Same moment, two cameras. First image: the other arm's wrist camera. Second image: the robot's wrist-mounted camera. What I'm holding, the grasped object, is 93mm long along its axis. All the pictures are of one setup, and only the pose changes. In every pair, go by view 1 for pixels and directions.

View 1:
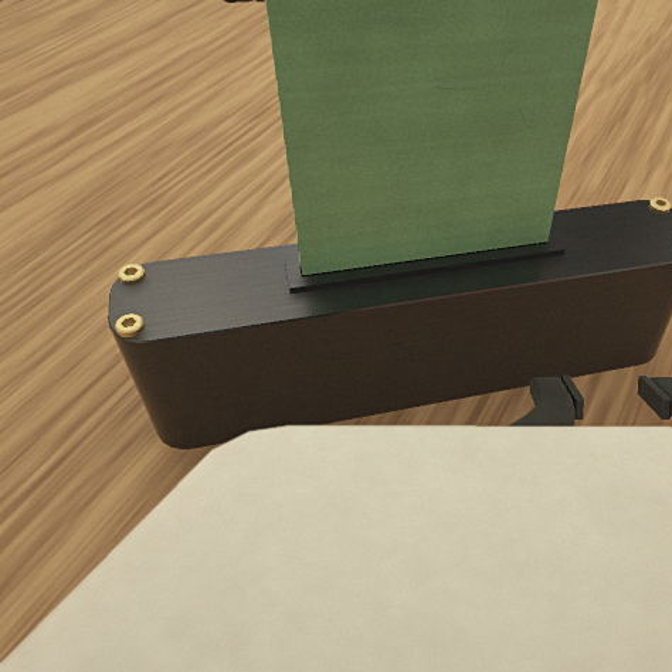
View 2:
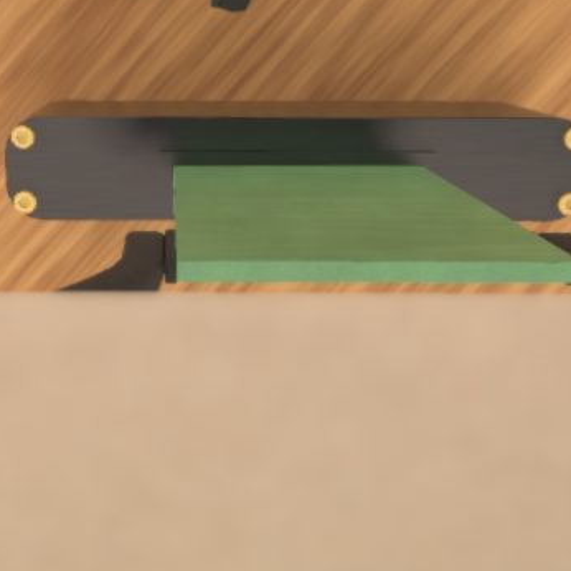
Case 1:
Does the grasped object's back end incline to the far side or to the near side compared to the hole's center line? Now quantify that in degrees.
0°
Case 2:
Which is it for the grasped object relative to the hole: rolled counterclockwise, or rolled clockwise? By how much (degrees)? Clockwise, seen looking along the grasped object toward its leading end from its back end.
0°
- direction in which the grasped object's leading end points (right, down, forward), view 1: [-0.06, 0.67, 0.74]

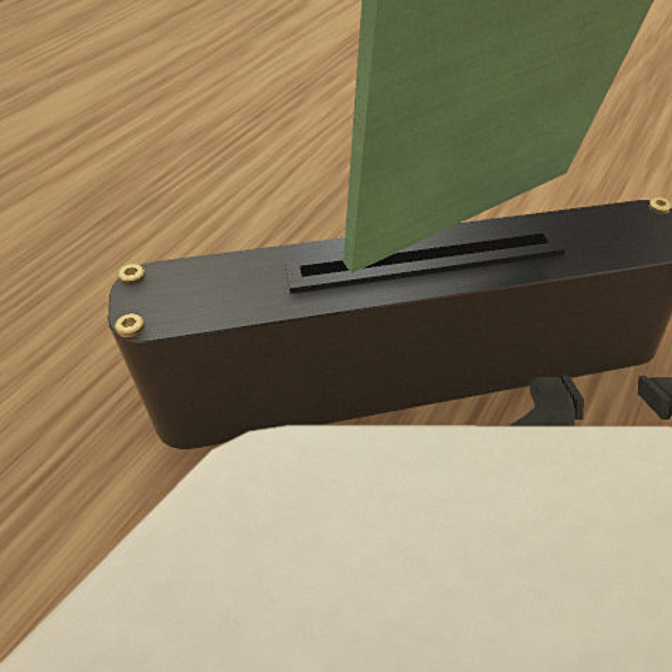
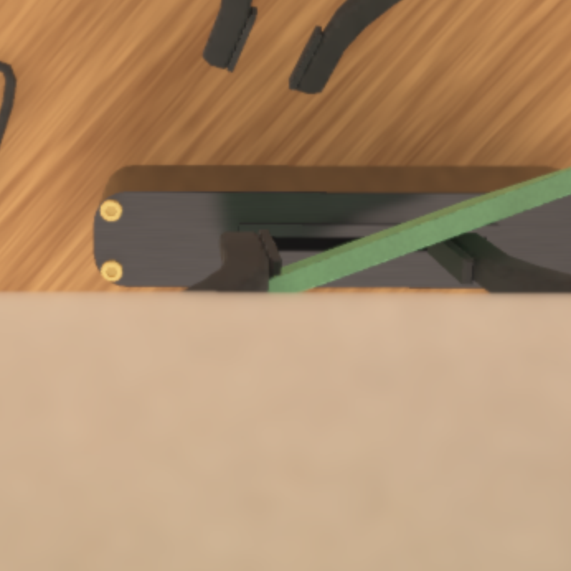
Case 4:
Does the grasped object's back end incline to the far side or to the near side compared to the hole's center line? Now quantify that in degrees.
16° to the near side
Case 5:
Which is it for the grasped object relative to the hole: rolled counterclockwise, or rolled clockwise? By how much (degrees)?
20° counterclockwise
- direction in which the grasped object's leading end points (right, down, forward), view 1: [-0.18, 0.43, 0.89]

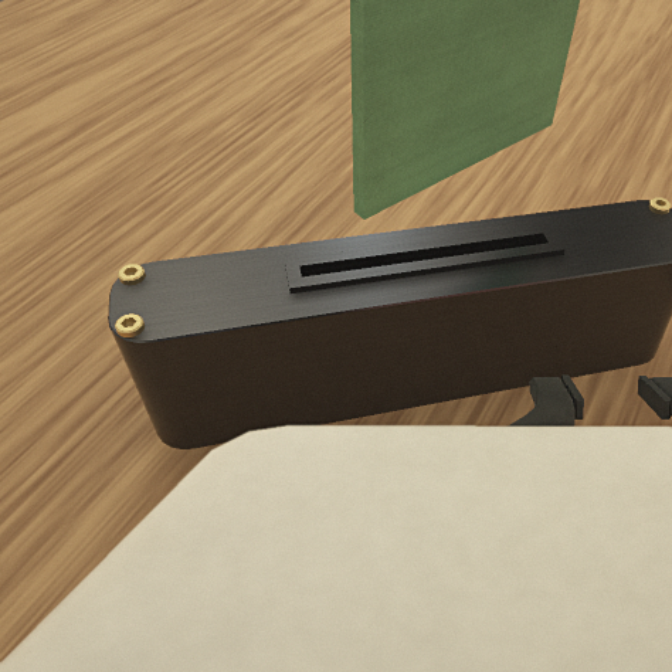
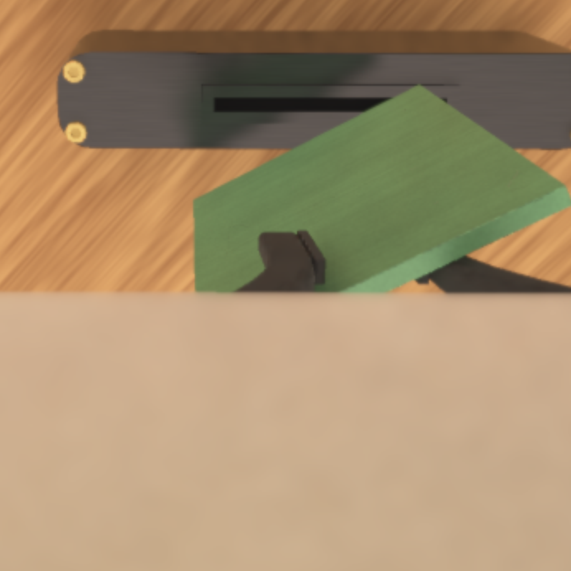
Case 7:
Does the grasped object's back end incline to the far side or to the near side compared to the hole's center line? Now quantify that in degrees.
1° to the near side
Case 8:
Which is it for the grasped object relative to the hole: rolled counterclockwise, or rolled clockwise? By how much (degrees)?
29° counterclockwise
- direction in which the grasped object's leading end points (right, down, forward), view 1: [-0.09, 0.66, 0.75]

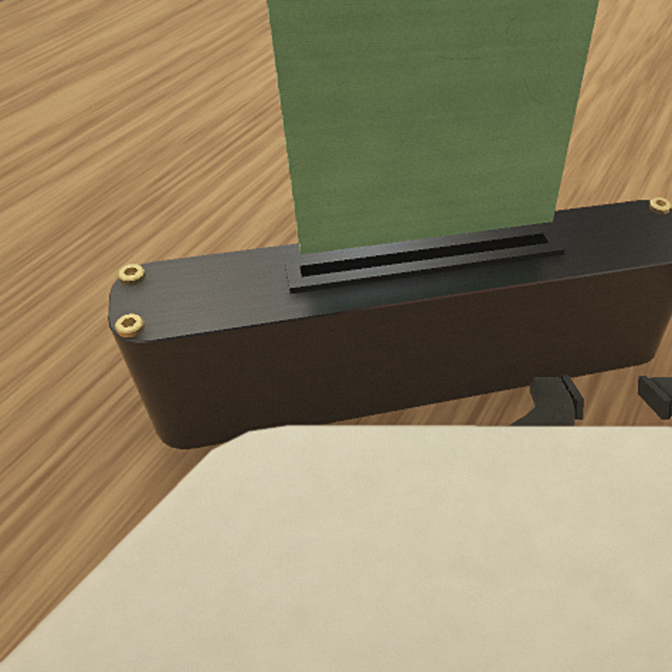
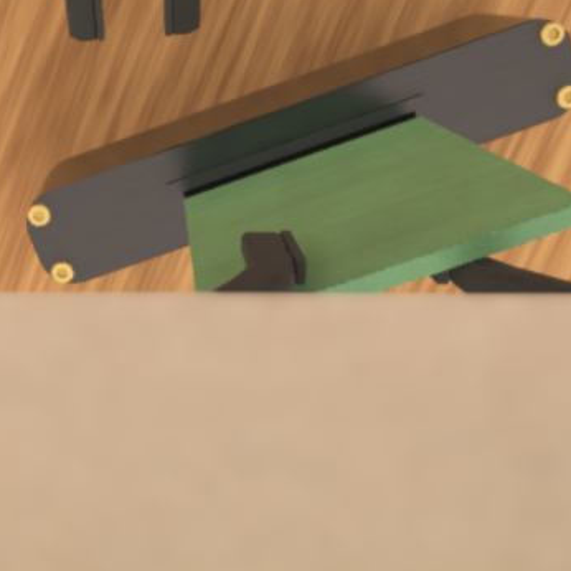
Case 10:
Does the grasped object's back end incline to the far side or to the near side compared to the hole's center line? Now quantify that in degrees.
0°
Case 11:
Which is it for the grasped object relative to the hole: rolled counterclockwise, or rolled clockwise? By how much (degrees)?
0°
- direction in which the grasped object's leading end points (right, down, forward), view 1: [-0.06, 0.67, 0.74]
